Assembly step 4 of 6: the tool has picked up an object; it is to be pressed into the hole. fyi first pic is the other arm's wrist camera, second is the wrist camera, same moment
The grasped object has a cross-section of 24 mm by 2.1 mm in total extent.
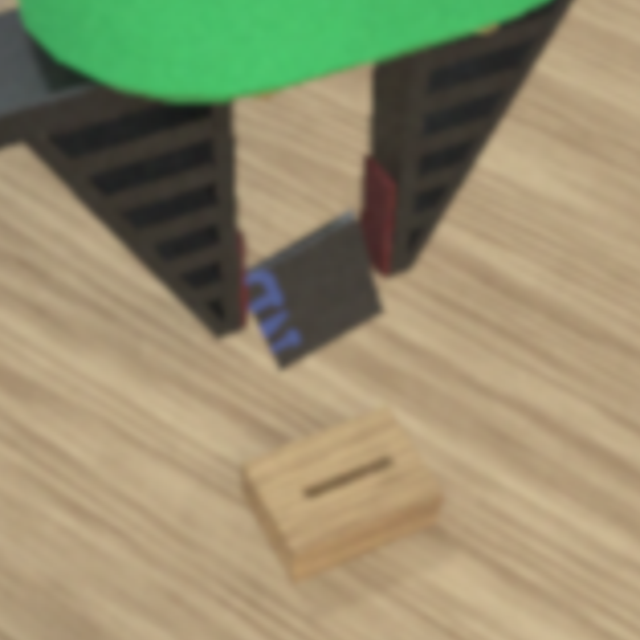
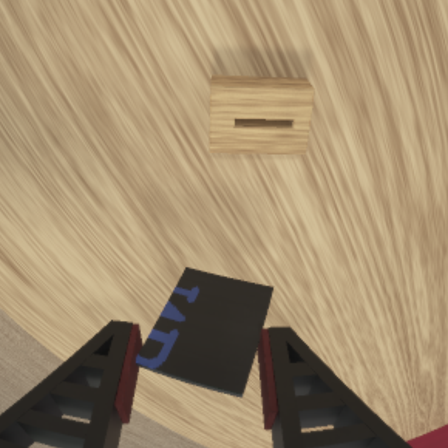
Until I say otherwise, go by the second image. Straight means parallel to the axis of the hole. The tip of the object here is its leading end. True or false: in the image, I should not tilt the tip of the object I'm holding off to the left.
False
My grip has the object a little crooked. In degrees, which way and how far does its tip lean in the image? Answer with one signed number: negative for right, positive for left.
-17°
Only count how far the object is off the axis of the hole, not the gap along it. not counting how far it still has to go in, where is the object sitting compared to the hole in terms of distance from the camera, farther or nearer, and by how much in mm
farther, 8.3 mm
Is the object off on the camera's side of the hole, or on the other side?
the other side
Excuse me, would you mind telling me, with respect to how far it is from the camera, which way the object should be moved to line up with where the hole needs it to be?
Nearer the camera
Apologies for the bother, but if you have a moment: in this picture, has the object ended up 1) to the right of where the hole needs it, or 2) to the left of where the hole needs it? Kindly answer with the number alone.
2
